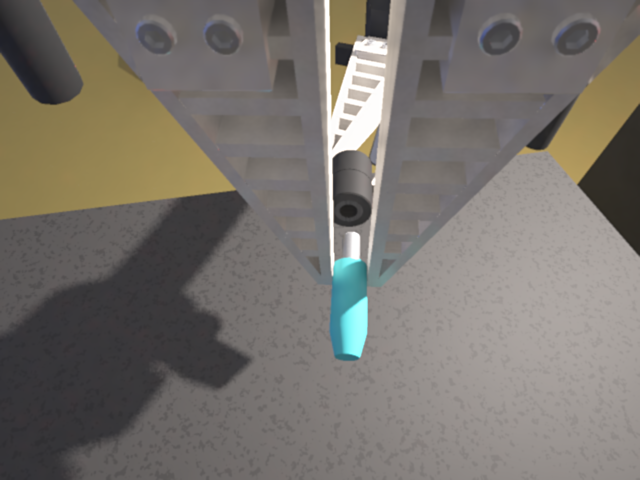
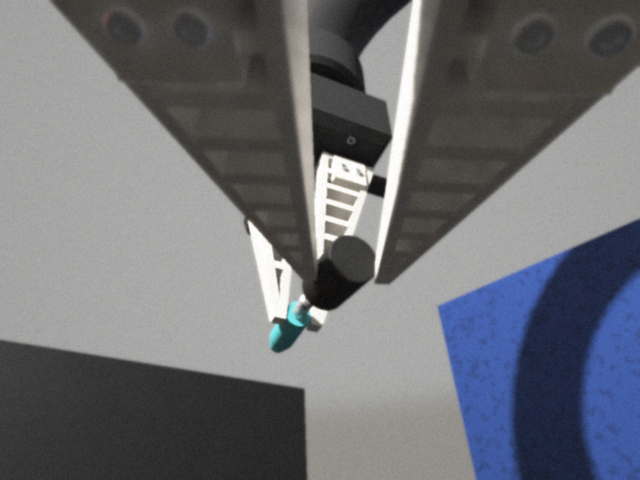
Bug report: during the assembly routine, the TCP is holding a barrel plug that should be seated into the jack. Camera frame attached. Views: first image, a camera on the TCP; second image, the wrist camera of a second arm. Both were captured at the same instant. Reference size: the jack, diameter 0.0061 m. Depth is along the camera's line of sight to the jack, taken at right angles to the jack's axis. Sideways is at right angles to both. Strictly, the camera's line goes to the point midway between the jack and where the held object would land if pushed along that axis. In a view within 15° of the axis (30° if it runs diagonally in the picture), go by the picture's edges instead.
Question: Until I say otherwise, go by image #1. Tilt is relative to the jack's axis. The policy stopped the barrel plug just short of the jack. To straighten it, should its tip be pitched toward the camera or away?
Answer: Its tip should be pitched away from the camera.

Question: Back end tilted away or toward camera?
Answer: away

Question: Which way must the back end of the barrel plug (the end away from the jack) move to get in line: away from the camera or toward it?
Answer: Toward it

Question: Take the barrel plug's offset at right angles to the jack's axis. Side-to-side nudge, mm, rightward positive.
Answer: -1.2 mm

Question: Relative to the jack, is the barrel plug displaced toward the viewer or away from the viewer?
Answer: Toward the viewer
